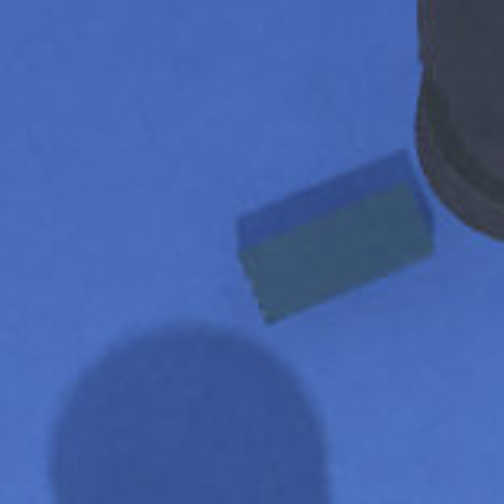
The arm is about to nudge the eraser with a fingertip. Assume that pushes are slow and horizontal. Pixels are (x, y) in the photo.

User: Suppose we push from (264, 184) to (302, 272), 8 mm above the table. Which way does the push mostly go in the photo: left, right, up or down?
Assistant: down

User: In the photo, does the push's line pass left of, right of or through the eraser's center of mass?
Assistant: Left of it

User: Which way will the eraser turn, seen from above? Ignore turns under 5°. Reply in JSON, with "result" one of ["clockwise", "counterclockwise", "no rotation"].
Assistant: {"result": "counterclockwise"}
